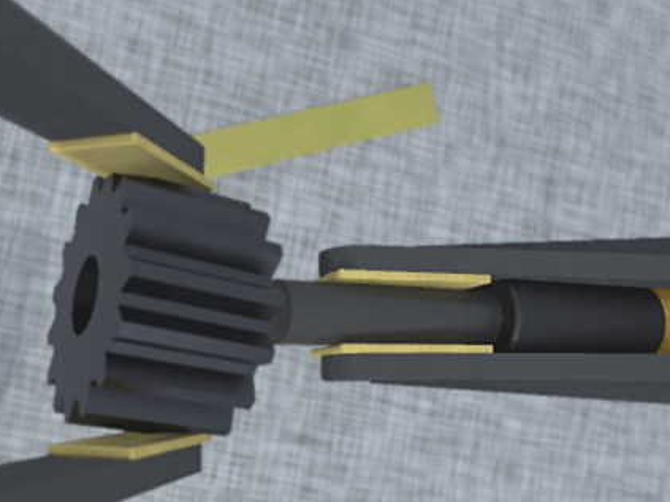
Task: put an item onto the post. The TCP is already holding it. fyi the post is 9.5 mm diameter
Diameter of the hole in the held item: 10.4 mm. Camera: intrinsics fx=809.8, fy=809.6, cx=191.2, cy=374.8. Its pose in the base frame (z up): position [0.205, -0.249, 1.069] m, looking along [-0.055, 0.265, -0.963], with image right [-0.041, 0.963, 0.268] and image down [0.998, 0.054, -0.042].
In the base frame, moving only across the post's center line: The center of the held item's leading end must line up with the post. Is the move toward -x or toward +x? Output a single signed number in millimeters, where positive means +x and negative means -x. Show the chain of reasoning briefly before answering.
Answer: Move toward the bottom of the picture ≈ -1.7 mm, along [0.99, 0.04, -0.12]
Move further from the camera ≈ 2.0 mm, along [-0.12, -0.15, -0.98]
x: -1.7 × 0.99 + 2.0 × -0.12 = -1.9 mm
Answer: -1.9
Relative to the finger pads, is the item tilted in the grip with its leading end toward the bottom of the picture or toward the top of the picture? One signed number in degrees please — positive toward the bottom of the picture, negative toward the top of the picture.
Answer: 8
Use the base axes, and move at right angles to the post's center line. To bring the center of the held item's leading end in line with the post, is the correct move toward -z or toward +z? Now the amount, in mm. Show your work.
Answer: Move toward the bottom of the picture ≈ -1.7 mm, along [0.99, 0.04, -0.12]
Move further from the camera ≈ 2.0 mm, along [-0.12, -0.15, -0.98]
z: -1.7 × -0.12 + 2.0 × -0.98 = -1.8 mm
Answer: -z, 1.8 mm
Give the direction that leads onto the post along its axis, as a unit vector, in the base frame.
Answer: [-0.06, 0.99, -0.14]
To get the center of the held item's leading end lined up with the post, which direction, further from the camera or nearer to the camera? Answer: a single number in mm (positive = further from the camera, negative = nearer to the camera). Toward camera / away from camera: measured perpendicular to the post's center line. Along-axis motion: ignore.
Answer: 2.0
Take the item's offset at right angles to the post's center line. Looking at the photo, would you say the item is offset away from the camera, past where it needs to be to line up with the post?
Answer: No
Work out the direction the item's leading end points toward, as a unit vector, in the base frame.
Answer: [0.09, 0.98, -0.16]
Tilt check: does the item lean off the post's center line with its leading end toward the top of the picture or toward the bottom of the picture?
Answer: down
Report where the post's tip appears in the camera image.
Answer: (275, 311)
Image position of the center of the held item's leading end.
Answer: (220, 322)
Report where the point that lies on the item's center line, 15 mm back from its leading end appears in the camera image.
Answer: (116, 301)
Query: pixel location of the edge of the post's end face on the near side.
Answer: (292, 312)
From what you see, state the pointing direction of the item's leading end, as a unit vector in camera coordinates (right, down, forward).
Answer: [0.90, 0.15, 0.41]
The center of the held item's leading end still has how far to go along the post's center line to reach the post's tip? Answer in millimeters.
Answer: 9.4 mm
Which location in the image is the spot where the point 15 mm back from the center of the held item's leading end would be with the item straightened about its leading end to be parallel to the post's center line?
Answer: (115, 318)
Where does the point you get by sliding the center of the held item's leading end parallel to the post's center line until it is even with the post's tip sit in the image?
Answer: (281, 324)
